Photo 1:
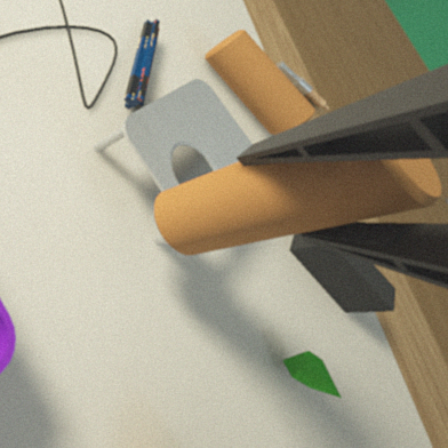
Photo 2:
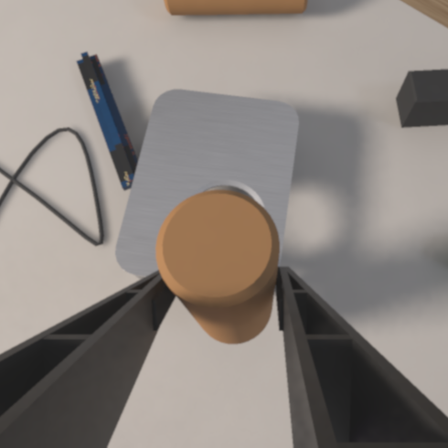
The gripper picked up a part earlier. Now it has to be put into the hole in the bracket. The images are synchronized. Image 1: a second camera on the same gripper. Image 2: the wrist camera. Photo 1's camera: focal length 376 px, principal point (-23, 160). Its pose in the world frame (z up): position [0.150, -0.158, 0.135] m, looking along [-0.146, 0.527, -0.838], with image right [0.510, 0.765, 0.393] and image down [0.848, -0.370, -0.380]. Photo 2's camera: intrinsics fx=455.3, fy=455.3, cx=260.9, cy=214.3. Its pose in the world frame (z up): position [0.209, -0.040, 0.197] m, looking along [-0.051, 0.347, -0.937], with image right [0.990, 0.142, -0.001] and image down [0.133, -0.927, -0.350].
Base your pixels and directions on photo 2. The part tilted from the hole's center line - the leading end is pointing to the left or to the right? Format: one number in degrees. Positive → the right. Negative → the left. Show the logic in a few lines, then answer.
Leading end at (234, 305)
50 mm back along its center line: (225, 272)
If it were straight, that would be at (224, 277)
The difference has a component of 1.9 px to the right
At about 3.54 px/mm, that's 1.9 / 3.54 = 0.5 mm
Its back end leans asin(0.5 / 50) = 1° that way, so its leading end points to the left
Final answer: -1
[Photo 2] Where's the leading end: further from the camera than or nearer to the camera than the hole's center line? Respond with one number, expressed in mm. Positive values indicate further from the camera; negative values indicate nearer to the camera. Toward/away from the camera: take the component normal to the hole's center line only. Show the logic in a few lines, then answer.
Photo 2: leading end at (234, 305), hole at (223, 218)
Photo 1: leading end at (175, 222), hole at (197, 172)
Let g be the gap along the axis, d the offset away from photo 2's camera, and s the offset to the right in photo 2
s ≈ -4.8 mm
In photo 2 it looks -33.8 mm out along the axis: 0.35 g + 0.94 d + 0.03 s = -33.8
In photo 1 it looks -17.0 mm out along the axis: 0.84 g + 0.44 d + 0.3 s = -17.0
Solving: g = 0.3 mm, d = -35.9 mm
Final answer: -35.9
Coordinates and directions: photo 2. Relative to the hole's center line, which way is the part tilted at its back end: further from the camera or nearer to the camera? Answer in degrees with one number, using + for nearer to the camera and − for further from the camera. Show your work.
If it were straight, the part would be seen about 10° from end-on
It's seen about 11° from end-on
Its back end leans 11 - 10 = 1° further from the camera, so its leading end points nearer to the camera
Final answer: -1
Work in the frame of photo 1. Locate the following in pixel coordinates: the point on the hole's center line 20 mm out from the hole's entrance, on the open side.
(236, 157)
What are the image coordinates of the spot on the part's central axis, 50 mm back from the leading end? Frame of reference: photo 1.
(303, 184)
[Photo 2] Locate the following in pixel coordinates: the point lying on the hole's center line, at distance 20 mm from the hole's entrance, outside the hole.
(219, 200)
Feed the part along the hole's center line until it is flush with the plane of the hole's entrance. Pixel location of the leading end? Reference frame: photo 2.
(234, 306)
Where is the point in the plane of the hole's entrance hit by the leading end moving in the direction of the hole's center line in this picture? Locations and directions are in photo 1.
(174, 223)
